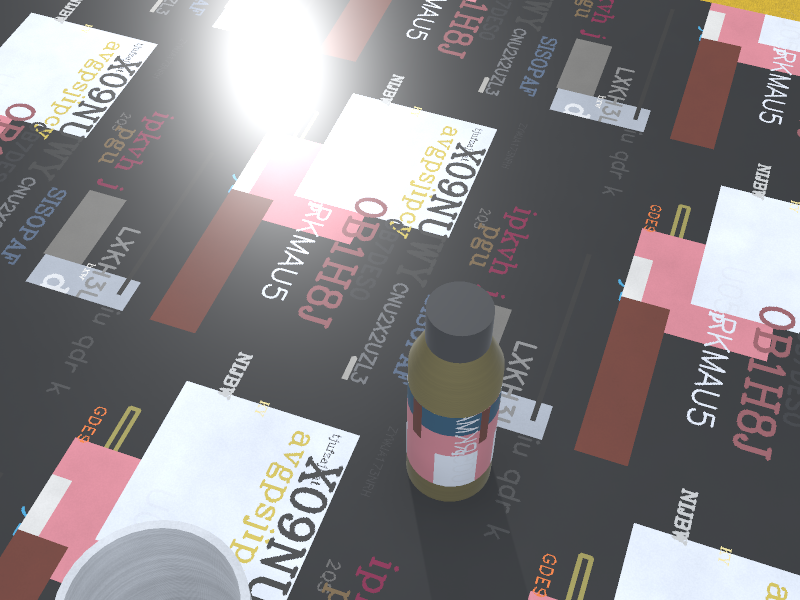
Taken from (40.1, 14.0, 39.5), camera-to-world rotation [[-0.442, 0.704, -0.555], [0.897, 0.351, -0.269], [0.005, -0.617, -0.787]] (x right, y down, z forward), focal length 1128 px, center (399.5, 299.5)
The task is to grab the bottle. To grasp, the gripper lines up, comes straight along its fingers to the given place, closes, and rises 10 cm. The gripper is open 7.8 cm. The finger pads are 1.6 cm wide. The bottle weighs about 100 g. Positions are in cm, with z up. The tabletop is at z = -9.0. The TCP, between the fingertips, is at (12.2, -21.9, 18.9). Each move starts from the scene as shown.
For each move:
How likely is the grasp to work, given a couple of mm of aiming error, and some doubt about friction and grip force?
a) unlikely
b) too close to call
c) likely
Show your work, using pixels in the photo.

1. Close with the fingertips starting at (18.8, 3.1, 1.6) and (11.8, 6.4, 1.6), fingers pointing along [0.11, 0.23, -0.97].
Open fingertips: (384, 416) and (530, 318)
Their height above the table: 10.6 cm
Way in: clear.
The fingers overlap it by 2.1 cm from their tips.
Width at the pads: 2.9 cm
Once gripped, the pads press on it head-on.
Weight: about 100 g
Center of mass: (453, 402)
The pads can hold that.
Answer: c

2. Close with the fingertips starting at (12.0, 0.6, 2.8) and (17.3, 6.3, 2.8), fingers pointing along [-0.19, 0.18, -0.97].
Open fingertips: (406, 257) and (477, 402)
Their height above the table: 11.8 cm
Way in: clear.
The fingers overlap it by 0.8 cm from their tips.
Width at the pads: 2.7 cm
Once gripped, the pads press on it about 5° from head-on.
Weight: about 100 g
Center of mass: (453, 402)
The pads can hold that.
Answer: c

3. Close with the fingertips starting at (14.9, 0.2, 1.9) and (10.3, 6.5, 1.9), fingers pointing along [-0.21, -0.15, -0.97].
Open fingertips: (366, 314) and (547, 289)
Their height above the table: 10.9 cm
Way in: clear.
The fingers overlap it by 1.8 cm from their tips.
Width at the pads: 2.6 cm
Once gripped, the pads press on it about 10° from head-on.
Weight: about 100 g
Center of mass: (453, 402)
The pads can hold that.
Answer: c

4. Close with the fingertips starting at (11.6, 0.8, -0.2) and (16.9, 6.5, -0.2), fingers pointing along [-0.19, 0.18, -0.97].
Open fingertips: (413, 295) and (481, 435)
Their height above the table: 8.8 cm
Way in: clear.
The fingers overlap it by 3.8 cm from their tips.
Width at the pads: 3.8 cm
Once gripped, the pads press on it about 25° from head-on.
Weight: about 100 g
Center of mass: (453, 402)
The pads can hold that.
Answer: c

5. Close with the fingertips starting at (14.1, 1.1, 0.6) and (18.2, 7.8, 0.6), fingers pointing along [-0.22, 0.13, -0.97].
Open fingertips: (394, 327) and (500, 461)
Their height above the table: 9.6 cm
Way in: clear.
The fingers overlap it by 2.0 cm from their tips.
They meet a corner or a slope.
That's too steep for friction to hold.
Answer: a
